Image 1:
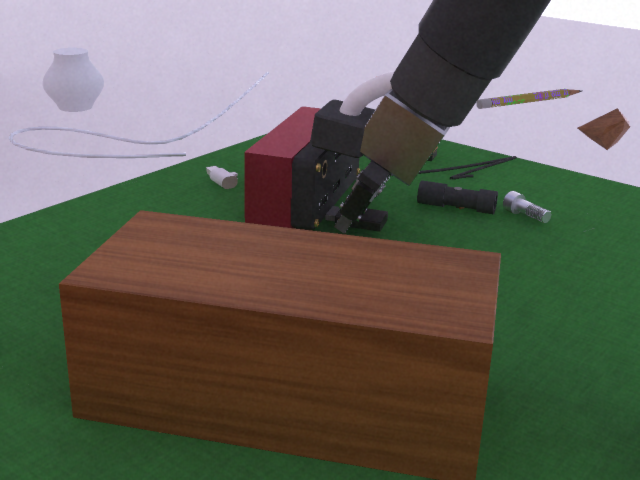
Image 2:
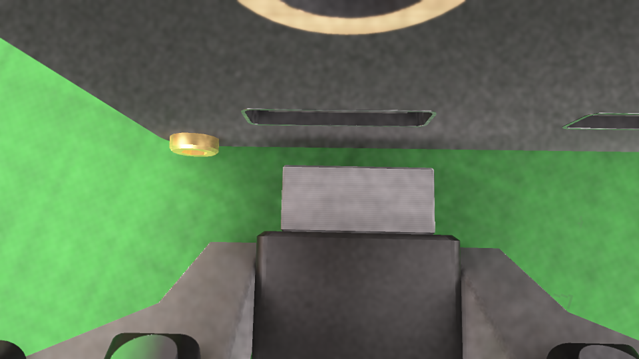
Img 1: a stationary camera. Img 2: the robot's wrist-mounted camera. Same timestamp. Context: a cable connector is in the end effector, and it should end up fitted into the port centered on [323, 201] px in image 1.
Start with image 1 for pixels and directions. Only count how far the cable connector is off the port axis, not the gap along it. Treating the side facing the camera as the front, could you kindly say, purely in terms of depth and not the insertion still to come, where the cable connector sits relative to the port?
Behind it
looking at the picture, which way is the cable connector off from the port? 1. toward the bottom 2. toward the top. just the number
1
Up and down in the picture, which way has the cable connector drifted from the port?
Down
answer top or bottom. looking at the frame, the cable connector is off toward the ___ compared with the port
bottom
